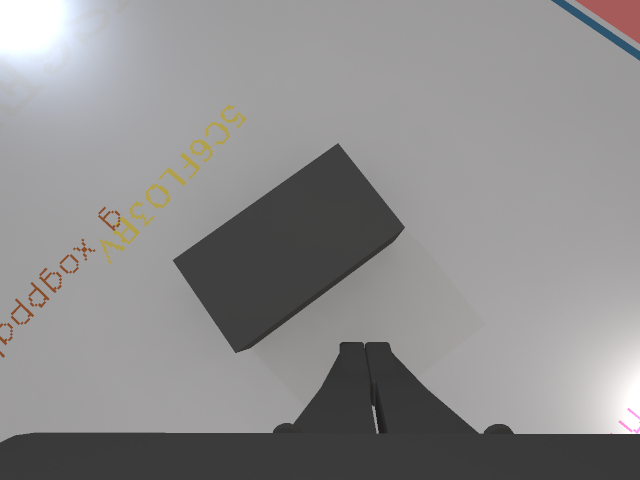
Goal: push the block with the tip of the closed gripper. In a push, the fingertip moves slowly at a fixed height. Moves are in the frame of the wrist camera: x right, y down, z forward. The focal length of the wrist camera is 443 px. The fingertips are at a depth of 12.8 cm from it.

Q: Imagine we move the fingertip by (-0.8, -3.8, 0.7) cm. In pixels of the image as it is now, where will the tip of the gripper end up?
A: (336, 223)

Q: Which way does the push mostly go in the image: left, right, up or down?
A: up

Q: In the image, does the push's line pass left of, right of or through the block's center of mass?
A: Right of it

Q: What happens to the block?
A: It slides, and turns counterclockwise by about 35° (seen from above).
